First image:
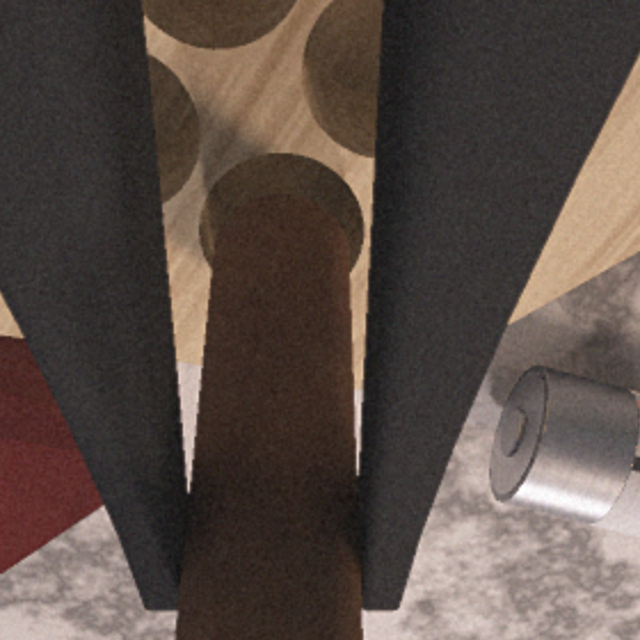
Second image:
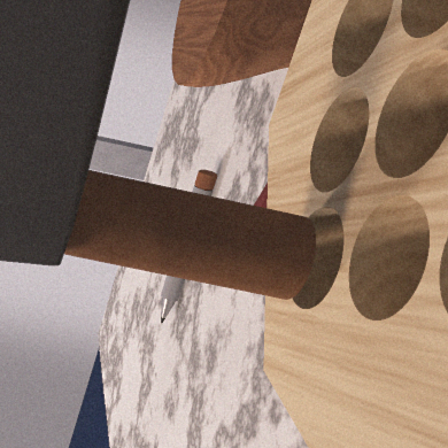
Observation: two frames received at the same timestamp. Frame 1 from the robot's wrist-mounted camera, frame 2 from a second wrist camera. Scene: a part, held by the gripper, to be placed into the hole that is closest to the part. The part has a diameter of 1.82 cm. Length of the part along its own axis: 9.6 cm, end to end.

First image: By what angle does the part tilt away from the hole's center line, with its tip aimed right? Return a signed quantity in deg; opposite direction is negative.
0
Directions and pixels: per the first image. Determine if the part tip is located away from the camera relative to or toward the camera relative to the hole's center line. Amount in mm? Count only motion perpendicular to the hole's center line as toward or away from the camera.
away, 1 mm
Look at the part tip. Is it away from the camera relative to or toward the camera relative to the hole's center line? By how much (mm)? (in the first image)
away, 1 mm
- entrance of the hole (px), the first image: (281, 233)
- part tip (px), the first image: (281, 258)
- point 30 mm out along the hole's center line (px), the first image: (279, 360)
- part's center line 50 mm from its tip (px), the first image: (273, 498)
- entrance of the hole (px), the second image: (314, 257)
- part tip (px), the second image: (293, 258)
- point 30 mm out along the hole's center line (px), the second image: (179, 230)
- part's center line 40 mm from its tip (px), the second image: (112, 220)
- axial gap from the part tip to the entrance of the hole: 4 mm
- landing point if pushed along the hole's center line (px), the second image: (310, 261)
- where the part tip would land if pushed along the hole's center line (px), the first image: (281, 243)
